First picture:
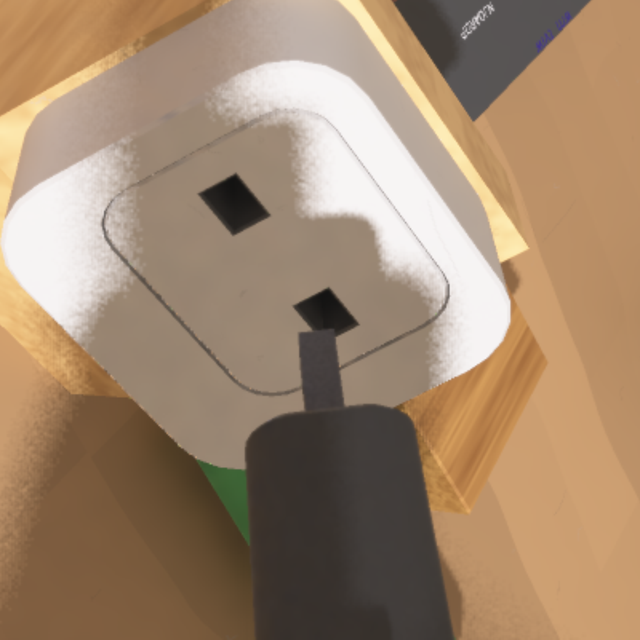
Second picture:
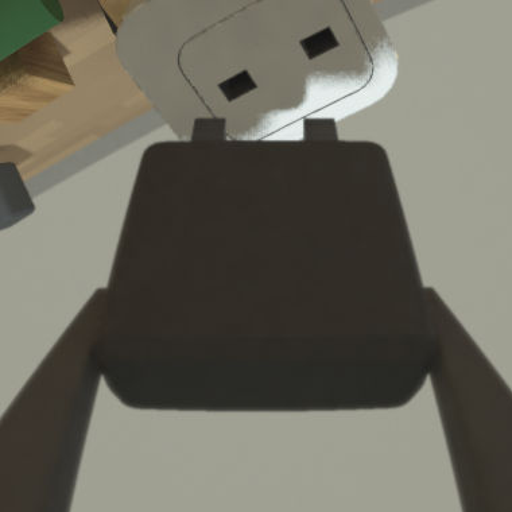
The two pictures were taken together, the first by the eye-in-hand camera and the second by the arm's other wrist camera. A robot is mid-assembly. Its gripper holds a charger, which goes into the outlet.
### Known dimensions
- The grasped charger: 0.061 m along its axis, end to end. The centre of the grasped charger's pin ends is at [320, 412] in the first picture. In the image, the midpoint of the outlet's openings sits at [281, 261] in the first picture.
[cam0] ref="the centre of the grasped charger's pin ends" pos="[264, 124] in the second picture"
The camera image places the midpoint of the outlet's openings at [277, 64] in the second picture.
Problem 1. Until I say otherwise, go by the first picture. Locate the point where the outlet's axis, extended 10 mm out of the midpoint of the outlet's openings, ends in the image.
[284, 314]
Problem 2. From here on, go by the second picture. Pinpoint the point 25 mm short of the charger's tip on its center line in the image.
[264, 203]
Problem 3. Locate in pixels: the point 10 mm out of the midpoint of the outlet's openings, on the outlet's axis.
[282, 82]
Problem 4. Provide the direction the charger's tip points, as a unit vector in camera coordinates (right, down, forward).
[-0.01, -0.70, 0.71]
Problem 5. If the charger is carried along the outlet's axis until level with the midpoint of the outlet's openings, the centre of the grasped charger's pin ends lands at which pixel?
[257, 78]
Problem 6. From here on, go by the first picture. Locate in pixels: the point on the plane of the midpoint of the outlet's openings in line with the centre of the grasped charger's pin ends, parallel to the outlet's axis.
[311, 288]
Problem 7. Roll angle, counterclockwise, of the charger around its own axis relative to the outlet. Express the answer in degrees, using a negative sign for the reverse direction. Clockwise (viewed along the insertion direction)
-29
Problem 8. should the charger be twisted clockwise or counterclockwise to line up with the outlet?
counterclockwise
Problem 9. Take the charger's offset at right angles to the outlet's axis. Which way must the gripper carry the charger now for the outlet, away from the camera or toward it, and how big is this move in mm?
Toward the camera, 5 mm.
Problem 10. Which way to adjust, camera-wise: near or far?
Near.
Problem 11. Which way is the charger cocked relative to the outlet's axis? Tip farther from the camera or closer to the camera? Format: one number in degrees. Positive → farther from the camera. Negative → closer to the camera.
-4
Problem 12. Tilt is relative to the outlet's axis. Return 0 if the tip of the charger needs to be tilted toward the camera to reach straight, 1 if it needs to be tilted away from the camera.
1
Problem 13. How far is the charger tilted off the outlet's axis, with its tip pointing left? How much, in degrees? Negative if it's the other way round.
+2
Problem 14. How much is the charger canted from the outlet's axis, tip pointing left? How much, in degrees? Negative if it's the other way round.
+2
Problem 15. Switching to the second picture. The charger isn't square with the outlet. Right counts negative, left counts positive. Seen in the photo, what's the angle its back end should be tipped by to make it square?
-5°
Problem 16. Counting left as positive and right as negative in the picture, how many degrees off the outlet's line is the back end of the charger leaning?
5°
